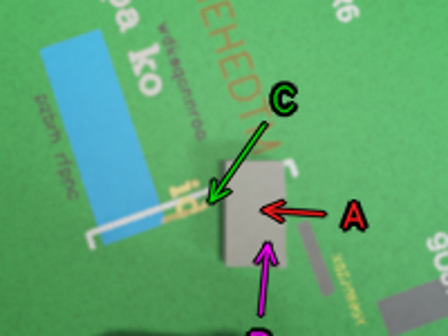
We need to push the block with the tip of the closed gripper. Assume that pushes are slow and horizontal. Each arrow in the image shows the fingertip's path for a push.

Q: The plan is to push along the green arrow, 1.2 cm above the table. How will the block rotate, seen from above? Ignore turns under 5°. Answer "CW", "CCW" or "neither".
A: CCW
